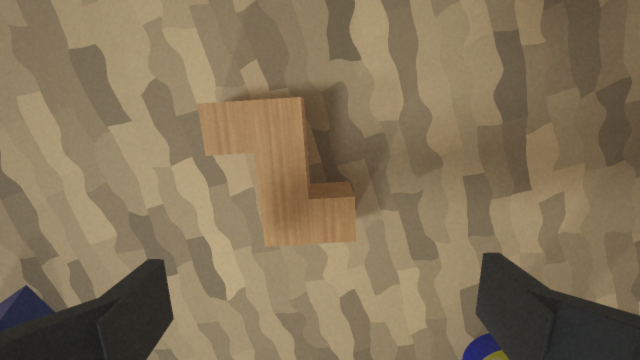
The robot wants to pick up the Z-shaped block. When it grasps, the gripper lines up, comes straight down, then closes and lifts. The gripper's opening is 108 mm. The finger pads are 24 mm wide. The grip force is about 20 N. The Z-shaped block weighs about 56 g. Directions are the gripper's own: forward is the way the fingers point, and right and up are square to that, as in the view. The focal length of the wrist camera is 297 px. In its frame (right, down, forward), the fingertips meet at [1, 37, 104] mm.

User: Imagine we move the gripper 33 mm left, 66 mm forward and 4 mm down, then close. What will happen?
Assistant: It's held firmly, and lifts cleanly.

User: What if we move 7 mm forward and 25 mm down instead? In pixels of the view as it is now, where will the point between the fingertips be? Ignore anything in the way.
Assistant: [324, 331]

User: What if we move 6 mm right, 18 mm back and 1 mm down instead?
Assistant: [345, 327]

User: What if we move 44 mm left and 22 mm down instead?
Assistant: [204, 341]

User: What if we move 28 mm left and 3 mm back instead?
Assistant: [242, 293]

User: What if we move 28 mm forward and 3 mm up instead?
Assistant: [322, 242]

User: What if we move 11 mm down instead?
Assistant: [324, 312]
